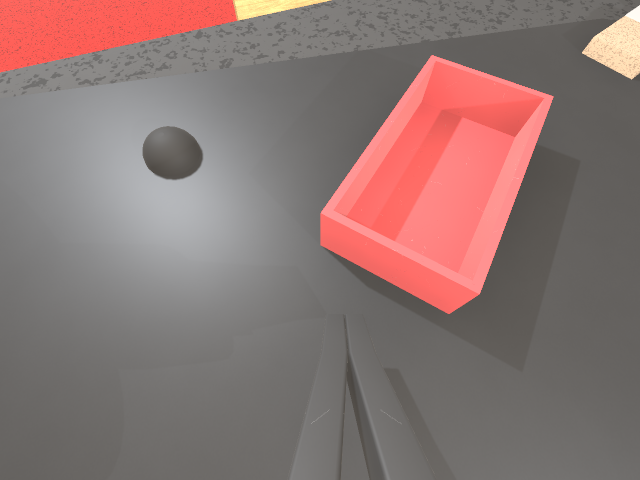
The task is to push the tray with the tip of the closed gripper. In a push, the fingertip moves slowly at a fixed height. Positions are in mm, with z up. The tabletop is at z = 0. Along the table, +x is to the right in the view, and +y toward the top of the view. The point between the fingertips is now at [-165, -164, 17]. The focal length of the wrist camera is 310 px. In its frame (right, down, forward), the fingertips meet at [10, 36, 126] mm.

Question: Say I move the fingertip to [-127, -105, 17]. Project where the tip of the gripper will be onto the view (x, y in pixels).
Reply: [417, 207]

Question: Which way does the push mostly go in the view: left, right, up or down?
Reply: up

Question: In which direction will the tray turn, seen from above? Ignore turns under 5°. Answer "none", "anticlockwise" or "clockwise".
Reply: none

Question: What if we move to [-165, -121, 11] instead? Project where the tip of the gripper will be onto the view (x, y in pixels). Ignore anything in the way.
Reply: [340, 241]

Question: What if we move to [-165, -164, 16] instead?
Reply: [343, 329]
